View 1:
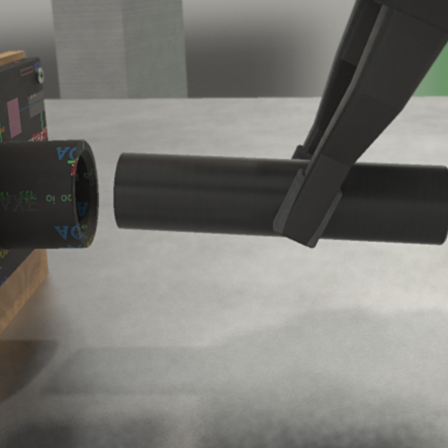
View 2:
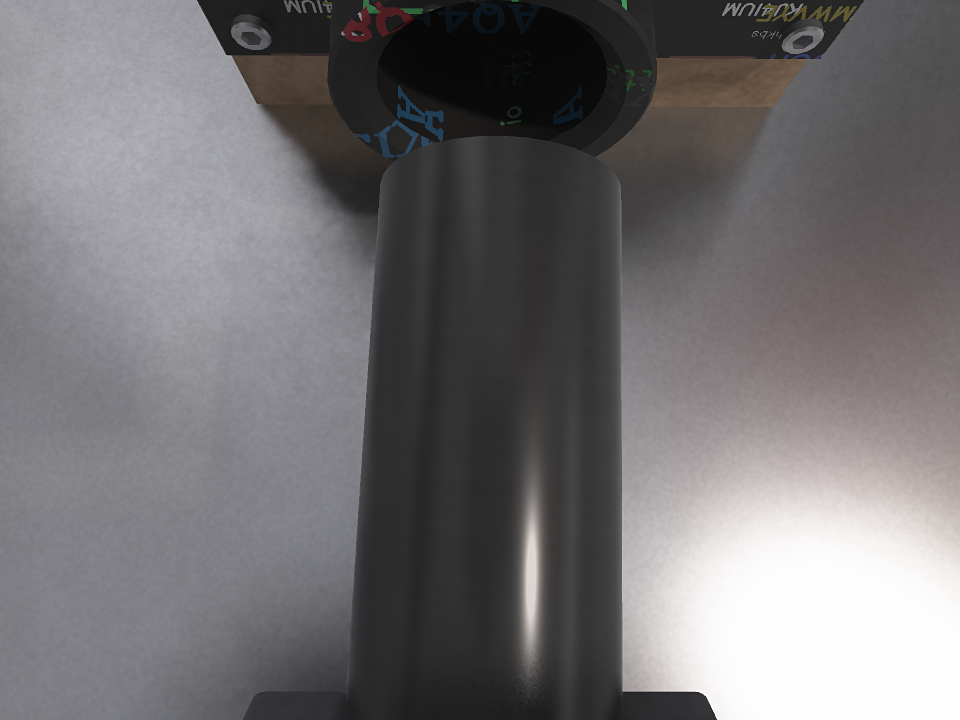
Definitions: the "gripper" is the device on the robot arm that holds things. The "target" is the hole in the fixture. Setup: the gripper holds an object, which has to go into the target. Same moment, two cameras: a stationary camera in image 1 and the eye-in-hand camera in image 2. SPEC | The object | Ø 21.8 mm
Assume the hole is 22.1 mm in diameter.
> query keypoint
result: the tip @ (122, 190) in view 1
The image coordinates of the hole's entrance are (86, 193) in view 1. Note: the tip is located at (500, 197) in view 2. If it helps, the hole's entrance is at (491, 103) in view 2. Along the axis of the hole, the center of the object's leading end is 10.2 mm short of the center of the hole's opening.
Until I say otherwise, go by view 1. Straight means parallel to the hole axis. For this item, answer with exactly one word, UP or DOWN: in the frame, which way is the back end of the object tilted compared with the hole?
DOWN
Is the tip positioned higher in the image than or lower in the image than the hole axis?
Higher
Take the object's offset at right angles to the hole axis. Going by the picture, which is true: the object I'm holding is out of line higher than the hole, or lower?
higher
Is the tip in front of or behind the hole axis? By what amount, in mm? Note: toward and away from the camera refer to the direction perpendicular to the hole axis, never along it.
0.6 mm behind
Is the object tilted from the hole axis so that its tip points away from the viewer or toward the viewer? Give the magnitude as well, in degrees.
1.1 degrees away
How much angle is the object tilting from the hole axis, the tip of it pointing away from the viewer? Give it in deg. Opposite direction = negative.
1.1
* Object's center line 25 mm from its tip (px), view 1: (209, 194)
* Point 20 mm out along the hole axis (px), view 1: (156, 192)
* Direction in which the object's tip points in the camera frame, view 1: [-0.99, -0.05, 0.11]
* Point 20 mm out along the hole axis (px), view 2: (492, 300)
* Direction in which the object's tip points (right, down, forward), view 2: [0.04, -0.98, 0.17]
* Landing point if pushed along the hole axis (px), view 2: (499, 100)
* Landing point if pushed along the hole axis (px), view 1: (87, 191)
